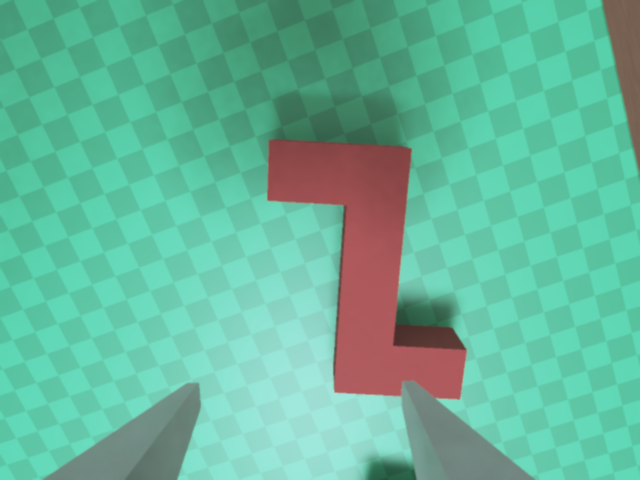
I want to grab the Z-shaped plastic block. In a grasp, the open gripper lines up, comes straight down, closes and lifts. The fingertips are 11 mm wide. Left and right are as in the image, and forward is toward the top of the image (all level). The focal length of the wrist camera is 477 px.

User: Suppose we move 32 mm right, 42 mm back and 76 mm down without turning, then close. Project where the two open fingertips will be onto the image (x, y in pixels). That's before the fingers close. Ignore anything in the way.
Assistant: (298, 388) and (435, 387)

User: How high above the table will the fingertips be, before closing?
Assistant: 22 mm

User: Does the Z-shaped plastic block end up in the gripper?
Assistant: No
